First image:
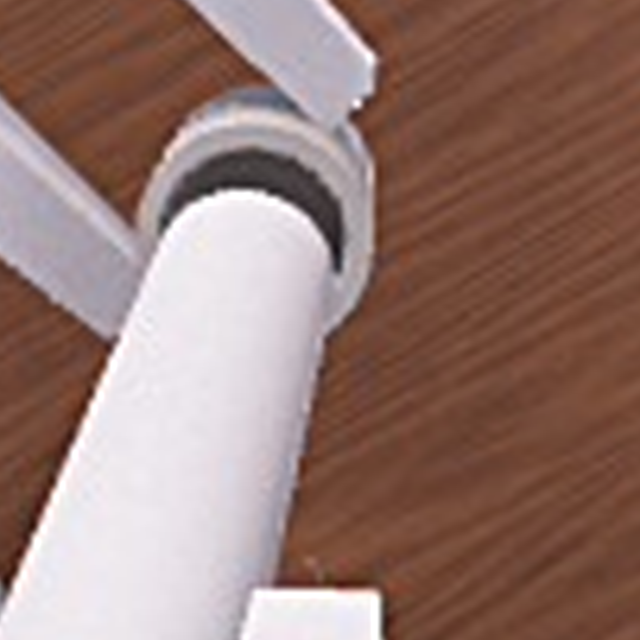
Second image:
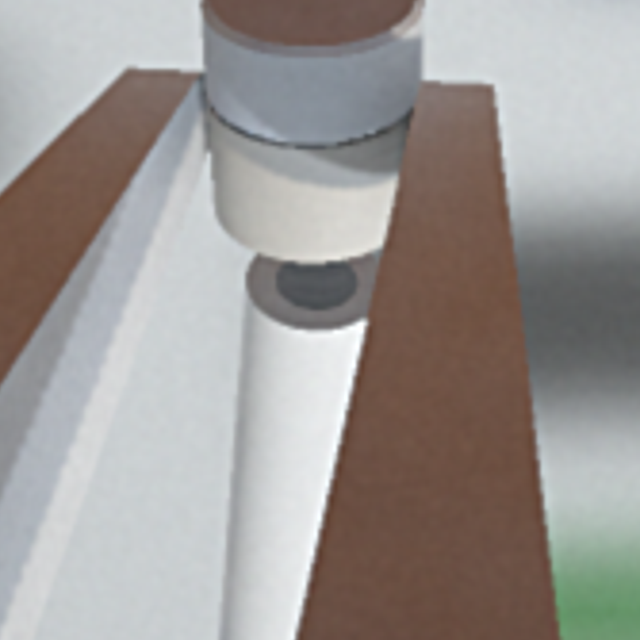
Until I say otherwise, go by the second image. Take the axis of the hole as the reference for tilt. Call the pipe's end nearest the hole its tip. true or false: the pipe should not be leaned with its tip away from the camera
false
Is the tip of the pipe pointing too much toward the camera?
Yes
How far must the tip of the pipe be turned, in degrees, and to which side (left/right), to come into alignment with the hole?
6 degrees, left
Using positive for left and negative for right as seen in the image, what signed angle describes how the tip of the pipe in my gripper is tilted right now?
-6°
